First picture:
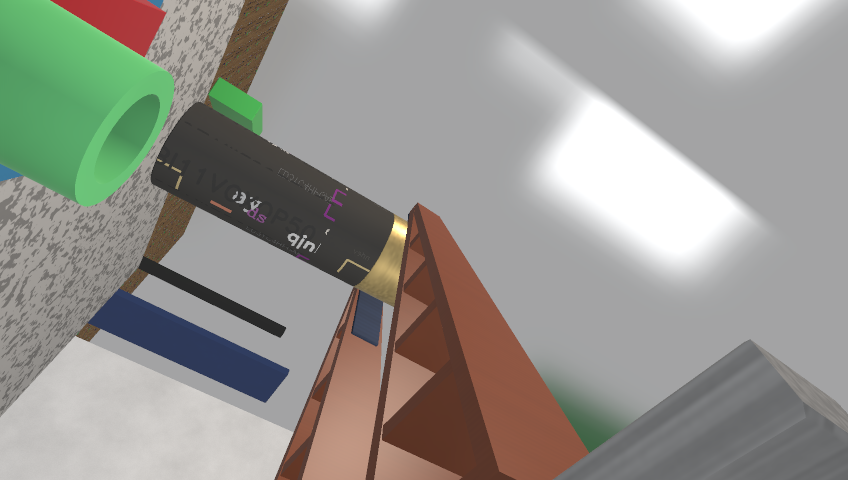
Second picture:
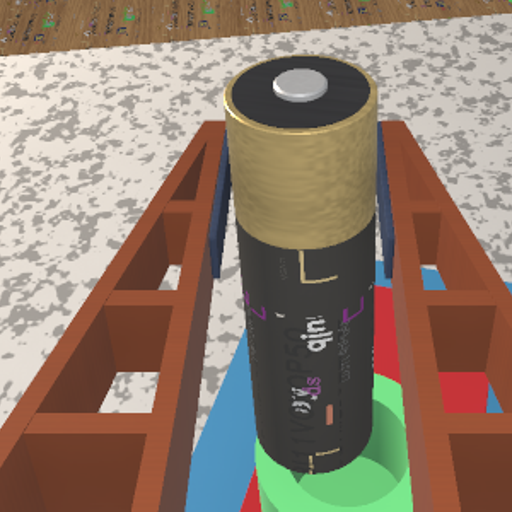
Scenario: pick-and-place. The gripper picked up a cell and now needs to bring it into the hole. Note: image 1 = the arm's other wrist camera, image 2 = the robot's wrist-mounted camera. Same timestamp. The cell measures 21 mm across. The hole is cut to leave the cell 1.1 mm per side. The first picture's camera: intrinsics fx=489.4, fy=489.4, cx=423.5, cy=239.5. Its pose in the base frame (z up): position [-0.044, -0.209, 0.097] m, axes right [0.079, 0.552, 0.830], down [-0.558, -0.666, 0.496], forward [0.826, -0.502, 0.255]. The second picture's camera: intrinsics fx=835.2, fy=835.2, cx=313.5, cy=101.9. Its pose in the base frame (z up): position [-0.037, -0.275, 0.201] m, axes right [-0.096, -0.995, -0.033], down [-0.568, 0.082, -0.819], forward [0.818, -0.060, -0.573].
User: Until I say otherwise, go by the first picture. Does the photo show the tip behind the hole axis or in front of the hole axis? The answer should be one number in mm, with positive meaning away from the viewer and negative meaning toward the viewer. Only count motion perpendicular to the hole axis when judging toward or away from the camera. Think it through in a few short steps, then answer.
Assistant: The first picture: tip at (175,142), hole at (129,139)
The second picture: tip at (314,422), hole at (347,446)
Let g be the gap along the axis, d the offset away from the first picture's camera, and s the offset downward in the first picture
s ≈ -4.5 mm
In the first picture it looks 7.7 mm out along the axis: 0.96 g + 0.29 d + 0.01 s = 7.7
In the second picture it looks 4.0 mm out along the axis: 0.54 g + 0.73 d - 0.43 s = 4.0
Solving: g = 9.3 mm, d = -4.0 mm
Final answer: -4.0

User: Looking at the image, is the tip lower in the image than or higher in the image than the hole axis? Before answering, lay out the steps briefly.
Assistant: Tip at (175,142), hole at (129,139)
Gap along the axis ≈ 9.3 mm
Pushed straight in, it lands at (134,118)
Its miss has a component of 20.8 px toward the top of the picture
Scale that way ≈ 4.58 px/mm
Offset = 20.8 / 4.58 = 4.5 mm
Final answer: Higher

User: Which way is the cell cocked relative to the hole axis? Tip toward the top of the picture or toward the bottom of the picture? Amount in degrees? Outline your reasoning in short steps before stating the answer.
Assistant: Tip at (175,142)
50 mm back along its center line: (370,248)
If it were straight, that would be at (369,252)
The difference has a component of 4.7 px toward the top of the picture
At about 4.01 px/mm, that's 4.7 / 4.01 = 1.2 mm
Its back end leans asin(1.2 / 50) = 1° that way, so its tip points toward the bottom of the picture
Final answer: Down, 1°

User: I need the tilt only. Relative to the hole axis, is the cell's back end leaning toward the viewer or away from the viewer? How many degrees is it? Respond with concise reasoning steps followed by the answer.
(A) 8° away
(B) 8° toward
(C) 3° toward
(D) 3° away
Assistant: Tip at (175,142)
50 mm back along its center line: (370,248)
If it were straight, that would be at (369,252)
The difference has a component of 1.7 px away from the viewer
At about 0.7 px/mm, that's 1.7 / 0.7 = 2.4 mm
Its back end leans asin(2.4 / 50) = 3° that way, so its tip points toward the viewer
Final answer: D
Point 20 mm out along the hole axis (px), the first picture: (213,186)
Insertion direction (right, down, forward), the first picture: [-0.83, -0.50, -0.26]
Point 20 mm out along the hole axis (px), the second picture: (346,379)
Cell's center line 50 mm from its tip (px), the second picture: (305,204)
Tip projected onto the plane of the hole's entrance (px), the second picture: (315,452)
